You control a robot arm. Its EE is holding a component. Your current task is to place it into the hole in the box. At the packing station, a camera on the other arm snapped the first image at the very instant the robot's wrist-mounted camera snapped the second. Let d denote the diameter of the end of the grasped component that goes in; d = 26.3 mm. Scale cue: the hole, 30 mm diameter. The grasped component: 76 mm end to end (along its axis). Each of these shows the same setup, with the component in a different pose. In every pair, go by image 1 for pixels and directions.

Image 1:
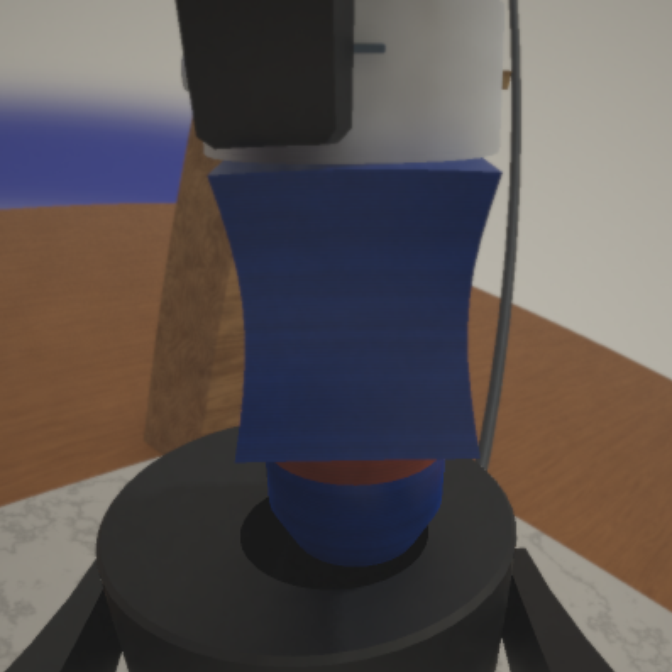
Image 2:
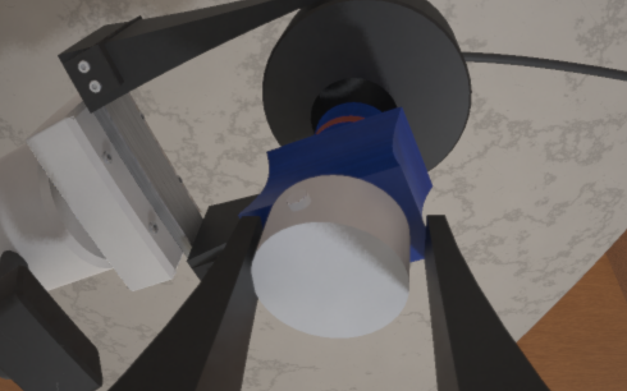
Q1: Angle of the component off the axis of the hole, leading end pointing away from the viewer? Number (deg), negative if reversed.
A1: +2
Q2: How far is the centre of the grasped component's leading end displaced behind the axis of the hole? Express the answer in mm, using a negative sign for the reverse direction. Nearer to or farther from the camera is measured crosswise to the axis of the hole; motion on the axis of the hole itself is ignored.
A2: -0.6
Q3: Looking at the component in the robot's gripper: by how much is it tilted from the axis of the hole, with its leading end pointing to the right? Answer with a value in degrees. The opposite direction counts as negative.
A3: 0
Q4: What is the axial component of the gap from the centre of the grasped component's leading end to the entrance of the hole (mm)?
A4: 0.9 mm

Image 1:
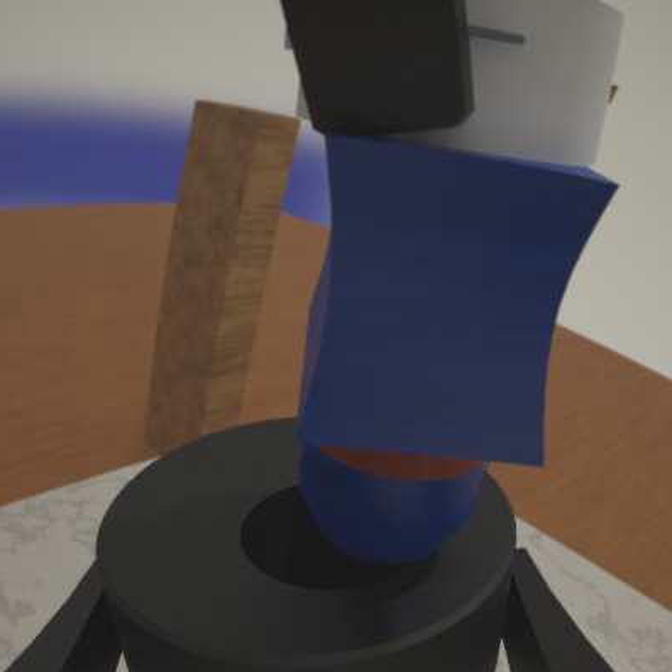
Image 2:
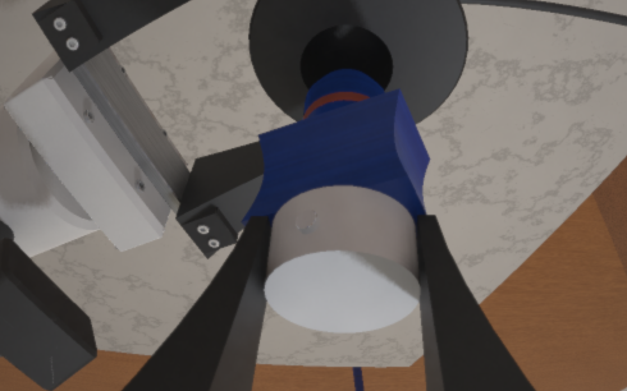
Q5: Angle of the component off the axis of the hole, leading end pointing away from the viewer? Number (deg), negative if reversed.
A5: +2
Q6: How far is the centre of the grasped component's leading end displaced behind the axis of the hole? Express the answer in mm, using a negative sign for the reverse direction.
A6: -2.8
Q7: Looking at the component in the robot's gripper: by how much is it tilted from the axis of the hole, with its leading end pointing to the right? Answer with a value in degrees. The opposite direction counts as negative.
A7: -8
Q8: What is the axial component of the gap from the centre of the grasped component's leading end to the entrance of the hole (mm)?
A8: 3.2 mm

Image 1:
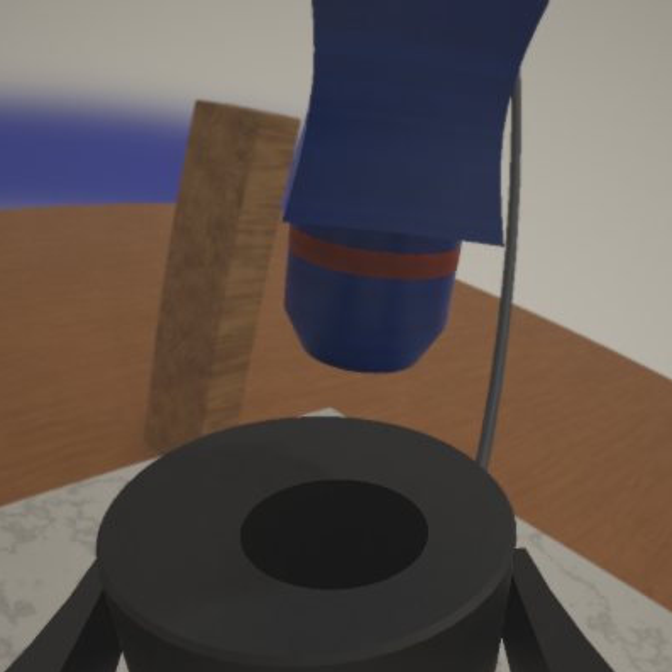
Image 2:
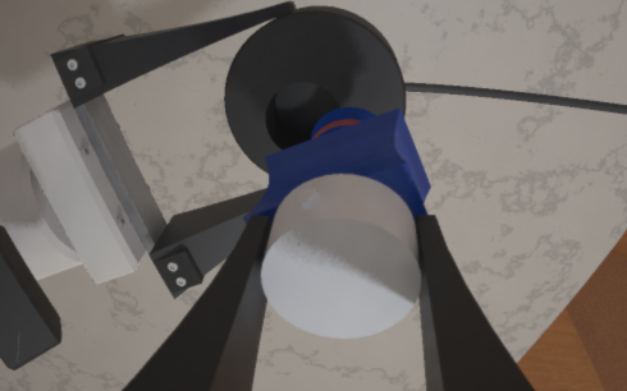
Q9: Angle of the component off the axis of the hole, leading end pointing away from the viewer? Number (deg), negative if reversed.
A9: +3
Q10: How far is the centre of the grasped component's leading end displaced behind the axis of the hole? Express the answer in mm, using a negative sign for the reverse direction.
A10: +18.2
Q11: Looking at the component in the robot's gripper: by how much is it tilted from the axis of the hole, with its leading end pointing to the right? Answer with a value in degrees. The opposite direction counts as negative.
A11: -7
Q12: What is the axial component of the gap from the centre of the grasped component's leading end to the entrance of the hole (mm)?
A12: 23.6 mm

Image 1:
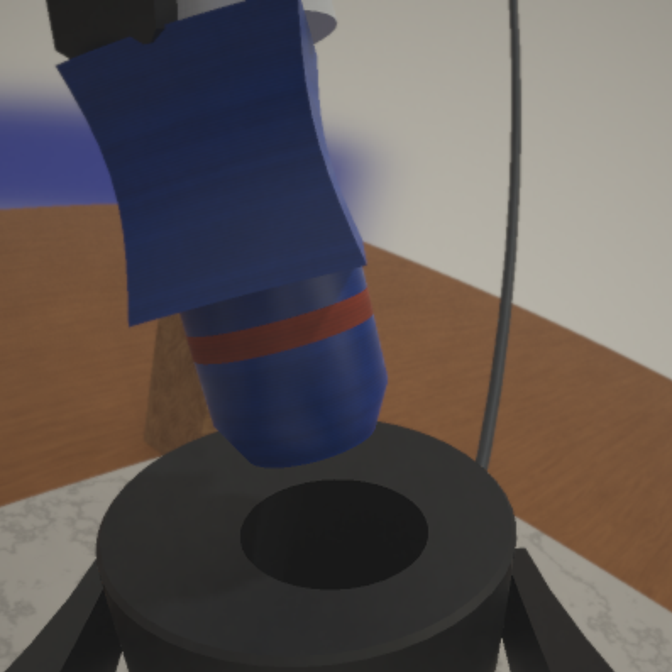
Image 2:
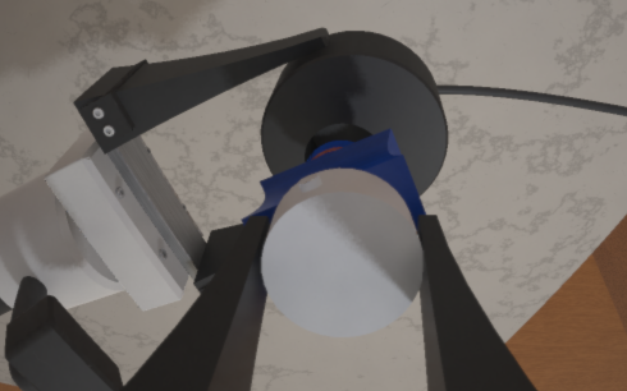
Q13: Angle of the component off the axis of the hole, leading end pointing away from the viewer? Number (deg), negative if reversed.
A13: -9
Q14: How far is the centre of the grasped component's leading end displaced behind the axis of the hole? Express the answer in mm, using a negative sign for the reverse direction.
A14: +1.3
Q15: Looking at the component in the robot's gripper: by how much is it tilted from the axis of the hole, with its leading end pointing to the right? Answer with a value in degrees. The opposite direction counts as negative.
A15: +12
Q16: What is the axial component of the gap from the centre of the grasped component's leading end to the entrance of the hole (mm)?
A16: 15.5 mm

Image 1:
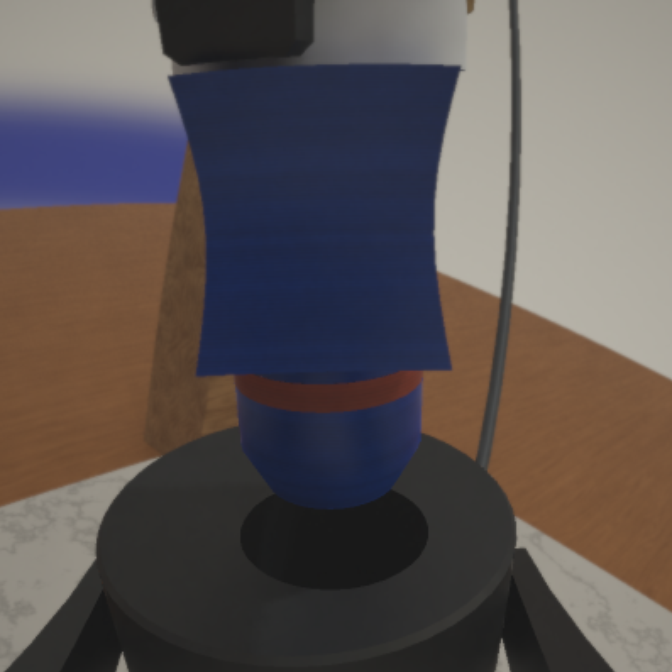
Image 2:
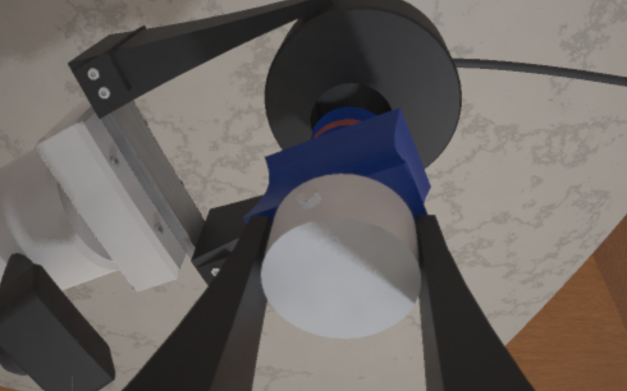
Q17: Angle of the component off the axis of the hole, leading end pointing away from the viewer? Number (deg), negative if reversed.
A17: 0
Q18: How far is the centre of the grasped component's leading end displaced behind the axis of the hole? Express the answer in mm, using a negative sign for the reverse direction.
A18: 0.0
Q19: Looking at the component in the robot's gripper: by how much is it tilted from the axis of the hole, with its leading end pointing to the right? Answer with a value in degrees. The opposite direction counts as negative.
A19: 0
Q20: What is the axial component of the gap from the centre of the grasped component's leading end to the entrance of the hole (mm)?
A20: 10.4 mm
